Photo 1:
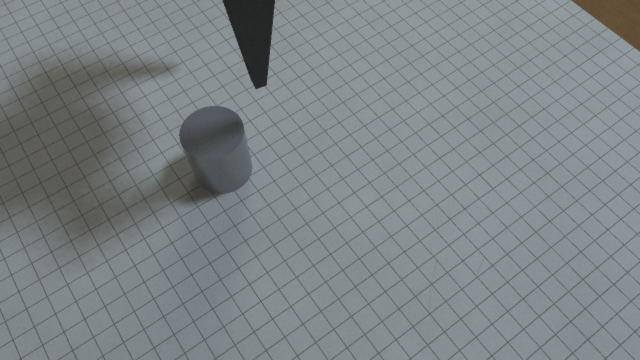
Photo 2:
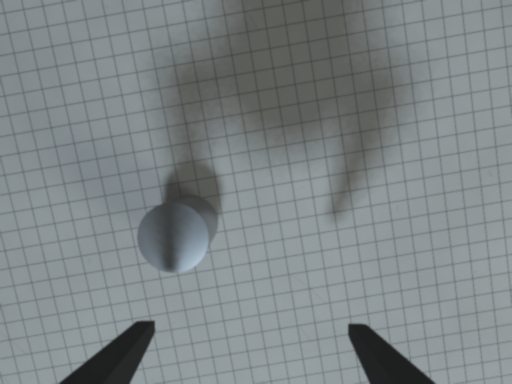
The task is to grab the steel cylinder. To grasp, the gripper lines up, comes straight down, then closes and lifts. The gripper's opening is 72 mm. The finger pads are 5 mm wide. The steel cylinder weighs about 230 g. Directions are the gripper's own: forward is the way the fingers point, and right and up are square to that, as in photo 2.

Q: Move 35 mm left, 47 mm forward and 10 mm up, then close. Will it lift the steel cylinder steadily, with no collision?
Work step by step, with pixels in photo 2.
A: Open fingertips: (117, 259) and (254, 261)
Their height above the table: 15 mm
Way in: clear.
The fingers overlap it by 21 mm from their tips.
They meet a corner or a slope.
That's too steep for friction to hold.
Answer: No.
